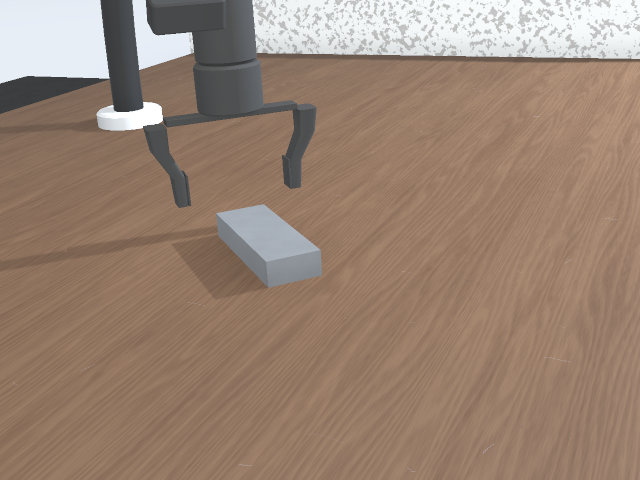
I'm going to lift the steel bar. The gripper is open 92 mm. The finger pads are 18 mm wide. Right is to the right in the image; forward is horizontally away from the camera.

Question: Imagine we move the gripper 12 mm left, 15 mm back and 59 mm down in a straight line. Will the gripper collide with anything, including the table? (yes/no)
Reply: yes
